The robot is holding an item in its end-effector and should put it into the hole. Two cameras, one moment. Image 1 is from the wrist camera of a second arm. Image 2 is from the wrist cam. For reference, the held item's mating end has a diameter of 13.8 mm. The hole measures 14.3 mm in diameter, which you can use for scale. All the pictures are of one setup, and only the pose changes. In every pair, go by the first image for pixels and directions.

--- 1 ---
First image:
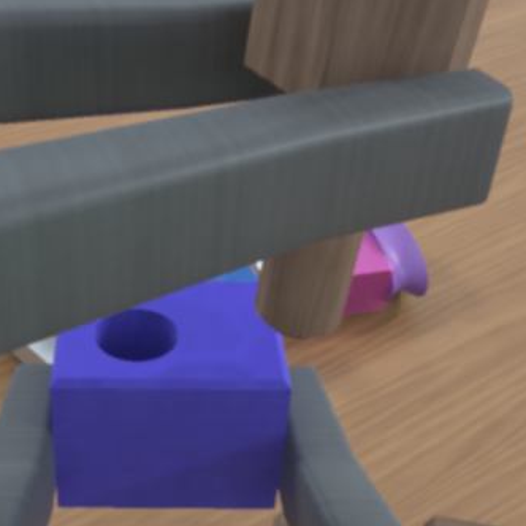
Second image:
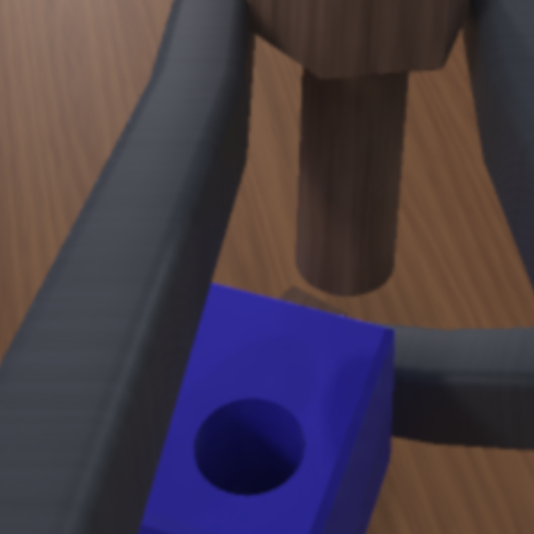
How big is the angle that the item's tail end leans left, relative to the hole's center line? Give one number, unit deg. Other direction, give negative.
-5
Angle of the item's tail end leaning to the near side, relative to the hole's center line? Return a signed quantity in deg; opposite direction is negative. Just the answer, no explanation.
0
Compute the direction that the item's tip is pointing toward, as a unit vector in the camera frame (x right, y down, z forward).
[-0.09, 0.80, 0.59]

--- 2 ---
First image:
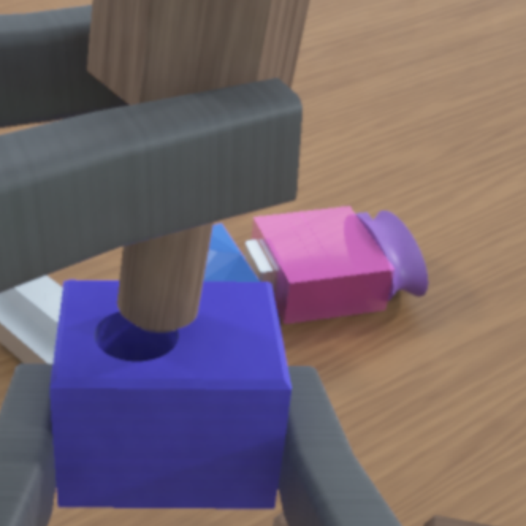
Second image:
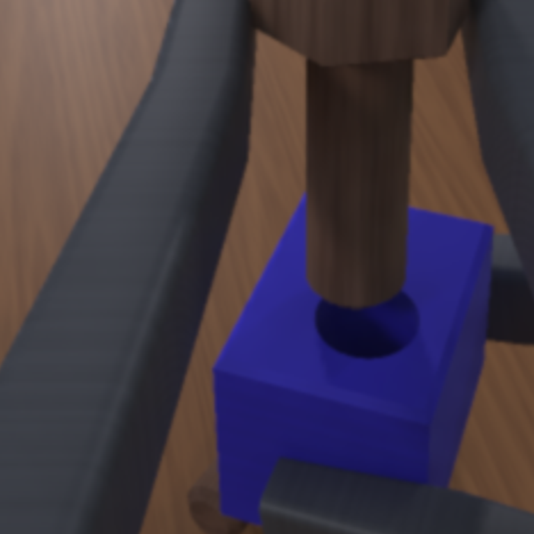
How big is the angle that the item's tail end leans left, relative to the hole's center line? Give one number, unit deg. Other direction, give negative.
-6
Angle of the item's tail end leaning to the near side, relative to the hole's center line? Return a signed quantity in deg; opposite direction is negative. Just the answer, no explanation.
-1
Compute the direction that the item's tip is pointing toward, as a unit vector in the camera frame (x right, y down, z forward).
[-0.11, 0.82, 0.56]

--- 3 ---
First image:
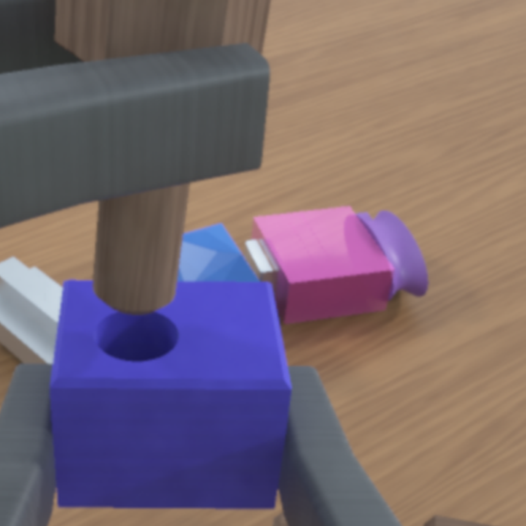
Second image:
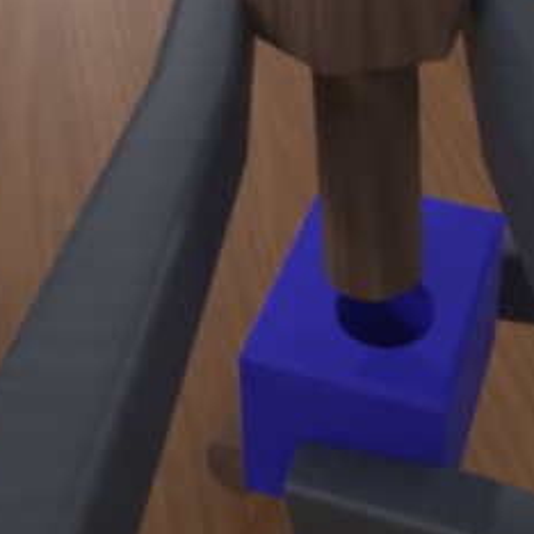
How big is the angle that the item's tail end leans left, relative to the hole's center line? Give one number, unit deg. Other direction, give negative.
-5
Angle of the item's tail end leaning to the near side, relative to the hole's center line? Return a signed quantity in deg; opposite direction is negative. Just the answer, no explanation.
-4
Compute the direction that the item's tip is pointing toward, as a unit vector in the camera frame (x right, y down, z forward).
[-0.10, 0.85, 0.52]
